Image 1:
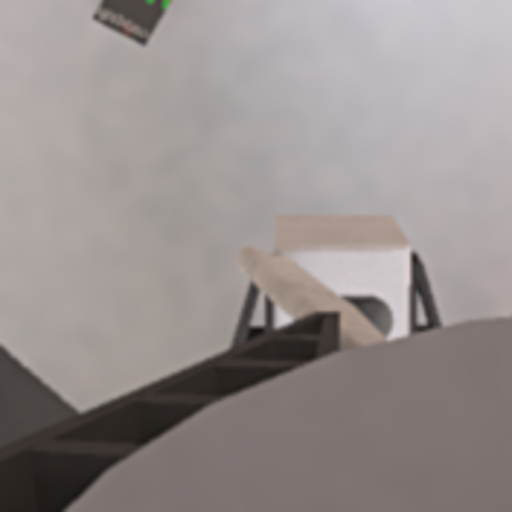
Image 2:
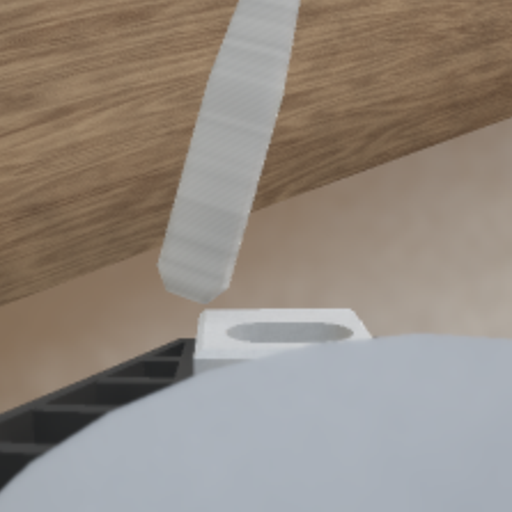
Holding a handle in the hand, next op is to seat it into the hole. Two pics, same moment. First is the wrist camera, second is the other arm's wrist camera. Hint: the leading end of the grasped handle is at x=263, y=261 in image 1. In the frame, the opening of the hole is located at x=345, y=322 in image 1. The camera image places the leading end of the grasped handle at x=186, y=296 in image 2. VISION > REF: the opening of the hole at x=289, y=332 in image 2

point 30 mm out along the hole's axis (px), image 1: x=356, y=366
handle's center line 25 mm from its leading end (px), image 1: x=295, y=289
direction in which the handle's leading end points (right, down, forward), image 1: [-0.37, -0.17, 0.91]
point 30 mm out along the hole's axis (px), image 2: x=292, y=159
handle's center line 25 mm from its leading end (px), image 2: x=221, y=171
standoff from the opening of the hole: 3.0 mm
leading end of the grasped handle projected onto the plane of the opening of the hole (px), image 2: x=186, y=311
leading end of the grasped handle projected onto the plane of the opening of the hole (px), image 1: x=263, y=258

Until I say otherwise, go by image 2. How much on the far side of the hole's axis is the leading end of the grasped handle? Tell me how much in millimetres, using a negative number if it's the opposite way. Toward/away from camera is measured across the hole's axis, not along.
14.7

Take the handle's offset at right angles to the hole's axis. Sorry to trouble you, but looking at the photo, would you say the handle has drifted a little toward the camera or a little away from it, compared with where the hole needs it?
away

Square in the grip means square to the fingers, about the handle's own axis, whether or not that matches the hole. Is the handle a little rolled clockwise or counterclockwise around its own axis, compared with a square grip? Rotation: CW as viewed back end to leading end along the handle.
clockwise

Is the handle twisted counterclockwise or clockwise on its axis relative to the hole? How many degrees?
21° clockwise

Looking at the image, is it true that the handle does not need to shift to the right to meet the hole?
No

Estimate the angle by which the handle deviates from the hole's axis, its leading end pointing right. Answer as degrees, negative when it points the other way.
-16

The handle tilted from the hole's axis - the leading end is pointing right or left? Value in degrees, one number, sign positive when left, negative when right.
16

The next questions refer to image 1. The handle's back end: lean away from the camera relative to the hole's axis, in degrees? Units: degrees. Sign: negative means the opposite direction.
1

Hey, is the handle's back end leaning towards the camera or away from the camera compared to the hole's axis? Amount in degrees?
1° away

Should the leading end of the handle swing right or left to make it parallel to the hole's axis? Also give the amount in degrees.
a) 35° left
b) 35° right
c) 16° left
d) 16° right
d

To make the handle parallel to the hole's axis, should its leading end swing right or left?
right
